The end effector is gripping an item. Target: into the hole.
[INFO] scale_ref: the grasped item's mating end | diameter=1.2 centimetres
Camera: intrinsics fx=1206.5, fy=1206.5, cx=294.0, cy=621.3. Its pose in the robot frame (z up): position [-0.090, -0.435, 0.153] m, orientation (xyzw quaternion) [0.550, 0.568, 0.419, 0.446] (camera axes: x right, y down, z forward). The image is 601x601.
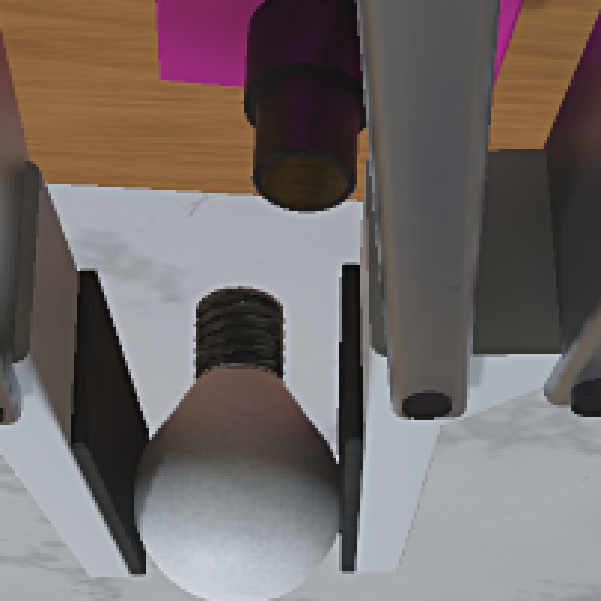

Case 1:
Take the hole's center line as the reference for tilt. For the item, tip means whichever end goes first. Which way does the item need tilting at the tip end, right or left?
Right
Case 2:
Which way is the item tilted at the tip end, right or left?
Left
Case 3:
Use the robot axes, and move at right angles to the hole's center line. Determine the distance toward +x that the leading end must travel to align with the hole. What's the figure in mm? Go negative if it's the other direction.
10.6
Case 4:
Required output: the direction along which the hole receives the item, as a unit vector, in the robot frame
[0.00, 0.00, -1.00]
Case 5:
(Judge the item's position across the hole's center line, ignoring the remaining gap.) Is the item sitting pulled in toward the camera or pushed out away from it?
Pulled in toward the camera, 10.2 mm.
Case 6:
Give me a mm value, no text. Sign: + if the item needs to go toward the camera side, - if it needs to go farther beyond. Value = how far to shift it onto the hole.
-10.2
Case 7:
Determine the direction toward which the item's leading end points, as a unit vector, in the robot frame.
[0.03, -0.05, -1.00]
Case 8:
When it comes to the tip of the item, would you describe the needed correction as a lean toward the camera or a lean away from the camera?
Toward
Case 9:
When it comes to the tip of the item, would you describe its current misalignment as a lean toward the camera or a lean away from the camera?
Away
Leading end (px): (239, 308)
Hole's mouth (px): (304, 183)
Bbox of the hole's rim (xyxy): [262, 157, 346, 208]
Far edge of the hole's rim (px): (301, 208)
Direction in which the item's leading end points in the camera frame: [-0.01, -0.96, 0.28]
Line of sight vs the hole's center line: 55°
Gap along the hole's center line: 26.8 mm
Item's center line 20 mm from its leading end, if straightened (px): (231, 446)
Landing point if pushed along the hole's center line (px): (250, 136)
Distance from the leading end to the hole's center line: 13.0 mm
